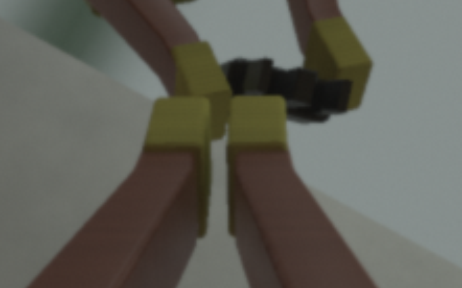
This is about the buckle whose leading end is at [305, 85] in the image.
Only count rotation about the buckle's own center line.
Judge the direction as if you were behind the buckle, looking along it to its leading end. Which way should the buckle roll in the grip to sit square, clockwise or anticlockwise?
Clockwise

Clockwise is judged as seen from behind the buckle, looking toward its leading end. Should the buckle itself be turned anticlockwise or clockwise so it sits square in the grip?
Clockwise

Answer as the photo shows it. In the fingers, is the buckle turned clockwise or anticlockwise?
Clockwise

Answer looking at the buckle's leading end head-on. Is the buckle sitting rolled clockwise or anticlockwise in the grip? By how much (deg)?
25.1° clockwise

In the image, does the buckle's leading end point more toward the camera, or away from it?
Toward
